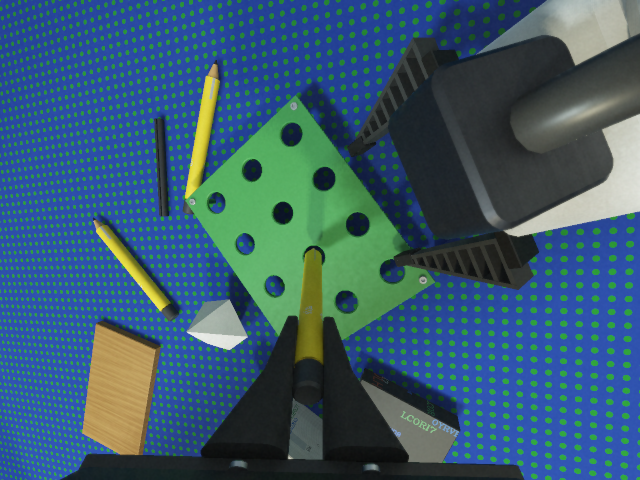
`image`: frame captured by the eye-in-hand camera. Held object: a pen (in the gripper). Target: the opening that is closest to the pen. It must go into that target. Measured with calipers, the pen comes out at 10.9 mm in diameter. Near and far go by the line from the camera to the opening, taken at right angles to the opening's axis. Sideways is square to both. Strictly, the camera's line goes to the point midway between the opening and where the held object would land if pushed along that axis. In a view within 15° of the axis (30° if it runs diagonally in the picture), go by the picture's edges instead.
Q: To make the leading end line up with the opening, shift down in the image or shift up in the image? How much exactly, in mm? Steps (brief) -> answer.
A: Leading end at [313, 248], opening at [313, 256]
Gap along the axis ≈ 3.2 mm
Pushed straight in, it lands at [314, 248]
Its miss has a component of 7.2 px up in the image
Scale that way ≈ 1.44 px/mm
Offset = 7.2 / 1.44 = 5.0 mm
Answer: 5.0 mm down
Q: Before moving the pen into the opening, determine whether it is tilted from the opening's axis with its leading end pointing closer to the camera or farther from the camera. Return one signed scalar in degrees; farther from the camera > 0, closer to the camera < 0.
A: 7
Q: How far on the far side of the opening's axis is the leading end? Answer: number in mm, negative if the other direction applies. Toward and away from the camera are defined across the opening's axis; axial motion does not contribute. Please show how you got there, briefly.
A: Leading end at [313, 248], opening at [313, 256]
Gap along the axis ≈ 3.2 mm
Pushed straight in, it lands at [314, 248]
Its miss has a component of 5.0 px closer to the camera
Scale that way ≈ 1.36 px/mm
Offset = 5.0 / 1.36 = 3.7 mm
Answer: -3.7
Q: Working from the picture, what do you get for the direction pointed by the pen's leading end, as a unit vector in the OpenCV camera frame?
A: [0.00, -0.37, 0.93]
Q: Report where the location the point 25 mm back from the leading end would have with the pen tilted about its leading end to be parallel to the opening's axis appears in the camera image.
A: [301, 254]
